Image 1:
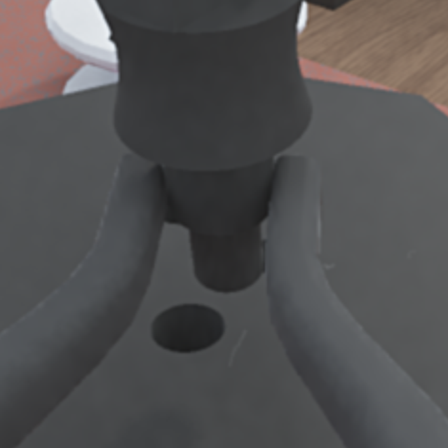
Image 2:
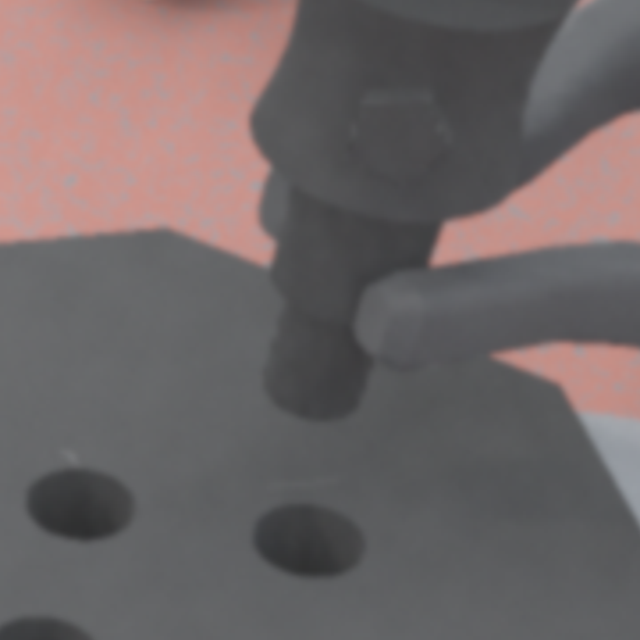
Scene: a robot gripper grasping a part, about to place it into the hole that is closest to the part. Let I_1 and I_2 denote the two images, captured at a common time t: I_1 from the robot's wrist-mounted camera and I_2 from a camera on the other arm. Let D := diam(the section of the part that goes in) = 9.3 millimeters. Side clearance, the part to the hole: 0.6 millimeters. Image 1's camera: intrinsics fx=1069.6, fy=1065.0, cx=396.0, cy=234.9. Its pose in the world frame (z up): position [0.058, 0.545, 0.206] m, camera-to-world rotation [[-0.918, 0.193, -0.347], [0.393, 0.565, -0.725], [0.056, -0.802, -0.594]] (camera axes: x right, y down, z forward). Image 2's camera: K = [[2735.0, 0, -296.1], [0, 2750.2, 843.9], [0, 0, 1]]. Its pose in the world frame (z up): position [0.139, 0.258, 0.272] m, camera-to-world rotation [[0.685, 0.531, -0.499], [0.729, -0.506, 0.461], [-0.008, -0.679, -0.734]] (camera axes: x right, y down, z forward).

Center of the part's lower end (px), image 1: (229, 269)
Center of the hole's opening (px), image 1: (188, 327)
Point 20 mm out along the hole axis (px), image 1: (178, 213)
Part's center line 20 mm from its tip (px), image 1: (217, 150)
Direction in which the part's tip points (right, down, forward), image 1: [-0.03, 0.75, 0.66]
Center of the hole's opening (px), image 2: (308, 540)
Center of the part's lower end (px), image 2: (311, 391)
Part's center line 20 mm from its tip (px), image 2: (367, 203)
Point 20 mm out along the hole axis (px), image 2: (343, 366)
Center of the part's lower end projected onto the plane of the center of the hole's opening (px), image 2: (291, 494)
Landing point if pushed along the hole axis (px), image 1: (232, 337)
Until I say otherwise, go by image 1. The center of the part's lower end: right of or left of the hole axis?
Right
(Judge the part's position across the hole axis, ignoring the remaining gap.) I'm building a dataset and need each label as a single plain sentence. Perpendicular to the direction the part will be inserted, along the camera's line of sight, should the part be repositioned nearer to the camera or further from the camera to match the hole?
It should be repositioned further from the camera.
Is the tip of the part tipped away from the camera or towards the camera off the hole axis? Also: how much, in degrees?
5 degrees away
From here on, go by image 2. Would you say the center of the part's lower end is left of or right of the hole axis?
Left
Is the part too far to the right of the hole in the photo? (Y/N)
N
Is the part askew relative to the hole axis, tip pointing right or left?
Left
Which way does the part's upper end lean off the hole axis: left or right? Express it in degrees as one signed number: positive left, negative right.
-5
